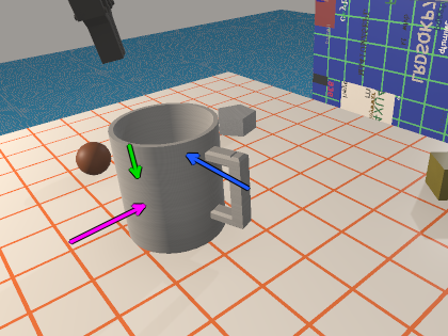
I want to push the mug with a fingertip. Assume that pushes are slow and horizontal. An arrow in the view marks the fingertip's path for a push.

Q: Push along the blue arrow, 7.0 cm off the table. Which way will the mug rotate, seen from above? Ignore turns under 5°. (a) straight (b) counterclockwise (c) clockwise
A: a
